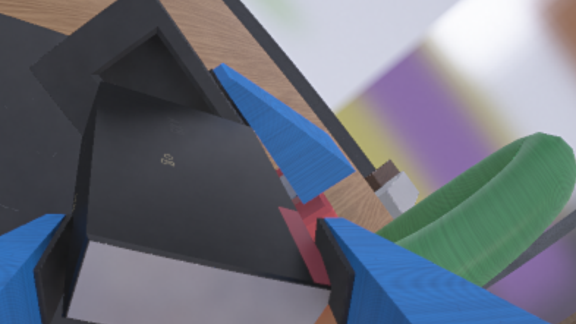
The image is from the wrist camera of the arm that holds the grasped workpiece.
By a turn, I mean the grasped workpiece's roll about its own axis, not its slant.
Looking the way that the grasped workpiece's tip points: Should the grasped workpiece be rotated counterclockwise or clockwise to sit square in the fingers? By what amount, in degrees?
Counterclockwise, 20.7 degrees
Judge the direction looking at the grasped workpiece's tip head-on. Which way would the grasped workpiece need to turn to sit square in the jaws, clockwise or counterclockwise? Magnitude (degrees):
Clockwise, 20.7 degrees
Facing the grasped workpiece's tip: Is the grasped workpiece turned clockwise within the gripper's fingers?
No
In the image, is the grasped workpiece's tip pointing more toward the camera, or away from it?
Away
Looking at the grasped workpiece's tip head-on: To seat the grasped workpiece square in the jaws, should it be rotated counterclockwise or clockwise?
Clockwise
